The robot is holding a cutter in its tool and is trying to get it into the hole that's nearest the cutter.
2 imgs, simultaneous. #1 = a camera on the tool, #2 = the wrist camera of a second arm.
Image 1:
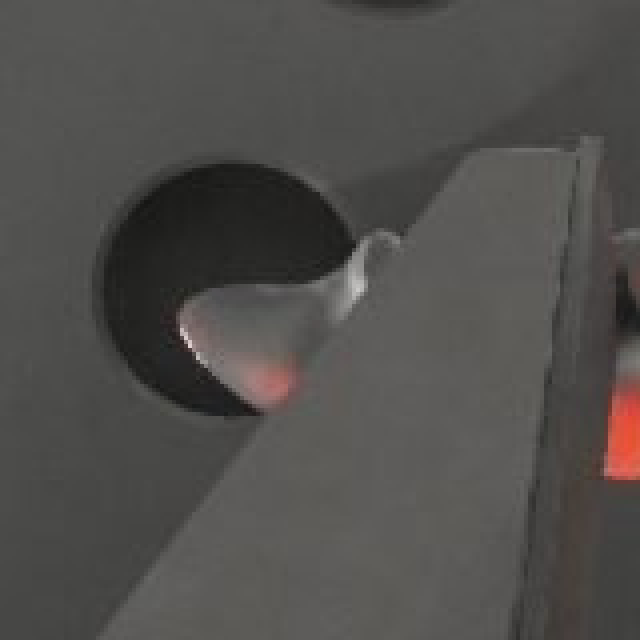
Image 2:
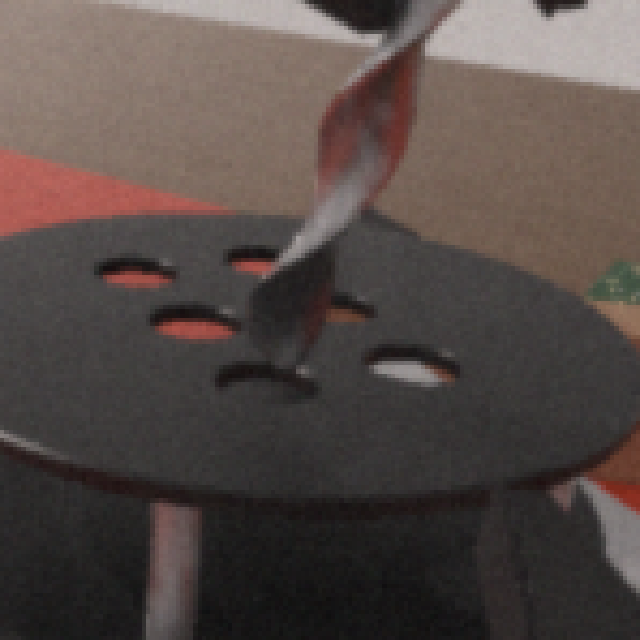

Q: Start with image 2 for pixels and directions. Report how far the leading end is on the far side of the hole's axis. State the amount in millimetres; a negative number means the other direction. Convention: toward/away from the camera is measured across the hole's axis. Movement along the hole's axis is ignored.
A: -2.2
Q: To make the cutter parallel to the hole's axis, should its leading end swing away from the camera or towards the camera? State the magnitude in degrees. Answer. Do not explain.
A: 13° towards
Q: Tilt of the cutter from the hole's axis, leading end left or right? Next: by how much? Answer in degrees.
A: 15° left
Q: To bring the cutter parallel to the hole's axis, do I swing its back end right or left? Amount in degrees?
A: 15° left
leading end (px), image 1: (272,330)
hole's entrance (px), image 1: (234,289)
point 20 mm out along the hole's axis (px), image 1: (241,294)
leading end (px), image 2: (271,346)
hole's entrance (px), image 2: (267,381)
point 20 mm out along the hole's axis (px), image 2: (284,201)
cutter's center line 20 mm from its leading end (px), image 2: (341,185)
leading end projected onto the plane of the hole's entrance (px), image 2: (266,389)
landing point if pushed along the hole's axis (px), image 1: (269,327)
